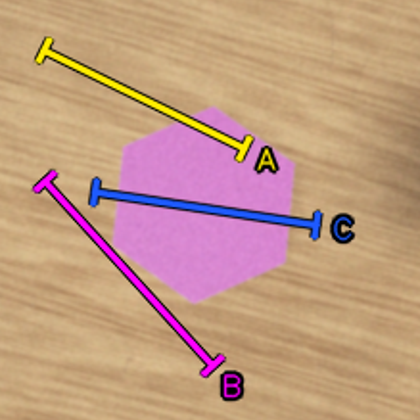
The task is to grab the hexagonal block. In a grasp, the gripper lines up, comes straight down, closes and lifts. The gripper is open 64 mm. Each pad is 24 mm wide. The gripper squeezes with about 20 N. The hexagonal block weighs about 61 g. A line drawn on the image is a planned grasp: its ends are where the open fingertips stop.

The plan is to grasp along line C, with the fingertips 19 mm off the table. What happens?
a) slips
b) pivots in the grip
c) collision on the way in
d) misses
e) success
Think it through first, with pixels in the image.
Open fingertips: (95, 192) and (316, 225)
Way in: clear.
The fingers overlap it by 19 mm from their tips.
Width at the pads: 45 mm
Once gripped, the pads press on it head-on.
Weight: about 61 g
Center of mass: (203, 210), 1 mm horizontally from the middle of where it's gripped
The pads can hold that.
Answer: e
